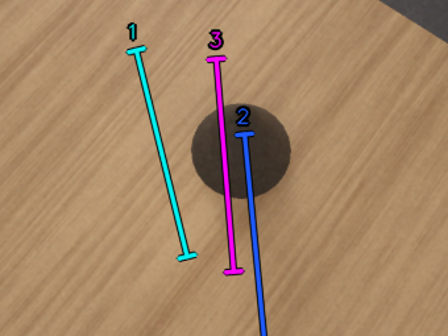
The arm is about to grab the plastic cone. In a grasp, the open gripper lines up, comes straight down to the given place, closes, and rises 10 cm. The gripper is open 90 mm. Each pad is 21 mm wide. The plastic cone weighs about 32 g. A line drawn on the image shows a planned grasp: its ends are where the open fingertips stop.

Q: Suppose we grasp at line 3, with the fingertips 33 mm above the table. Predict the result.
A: It's held firmly, and lifts cleanly.
